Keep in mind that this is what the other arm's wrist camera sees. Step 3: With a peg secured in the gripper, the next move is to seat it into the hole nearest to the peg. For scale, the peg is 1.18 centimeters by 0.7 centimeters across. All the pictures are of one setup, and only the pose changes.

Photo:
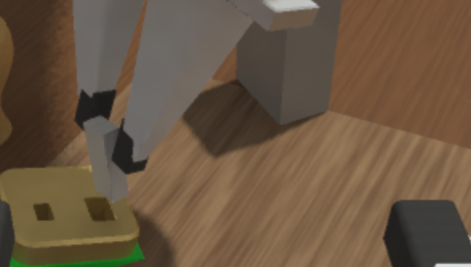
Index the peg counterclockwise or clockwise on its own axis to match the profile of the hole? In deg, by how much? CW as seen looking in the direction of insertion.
Clockwise, 19 degrees
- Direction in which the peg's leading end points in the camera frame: [0.10, 0.78, 0.62]

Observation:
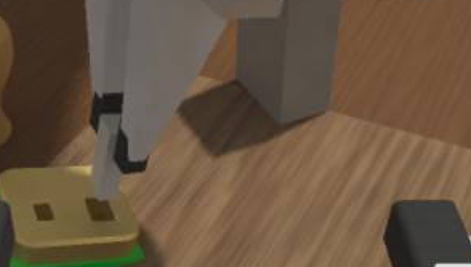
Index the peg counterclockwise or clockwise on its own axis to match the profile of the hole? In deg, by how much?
0 degrees
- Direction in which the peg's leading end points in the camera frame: [-0.19, 0.75, 0.63]

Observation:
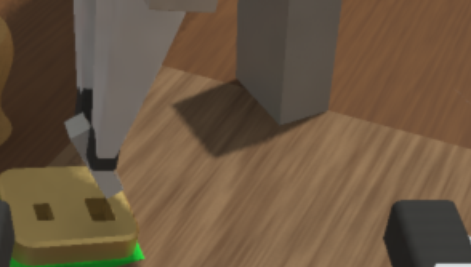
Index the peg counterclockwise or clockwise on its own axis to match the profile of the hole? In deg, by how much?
Counterclockwise, 3 degrees
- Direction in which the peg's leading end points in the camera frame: [0.38, 0.68, 0.63]
